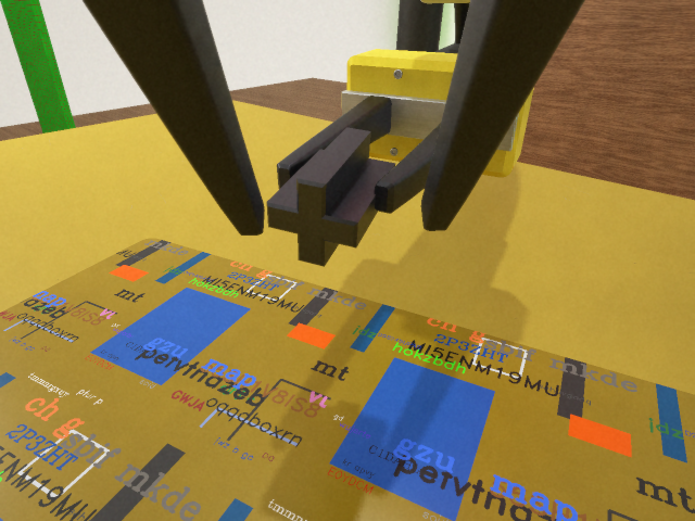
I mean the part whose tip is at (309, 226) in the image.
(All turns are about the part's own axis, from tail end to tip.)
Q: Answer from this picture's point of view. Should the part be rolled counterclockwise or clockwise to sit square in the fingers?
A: Counterclockwise
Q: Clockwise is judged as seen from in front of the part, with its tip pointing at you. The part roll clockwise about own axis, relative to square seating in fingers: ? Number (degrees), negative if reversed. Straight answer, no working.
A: +4.8
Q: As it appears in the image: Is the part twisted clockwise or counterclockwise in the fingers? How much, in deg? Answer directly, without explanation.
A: Clockwise, 4.8°
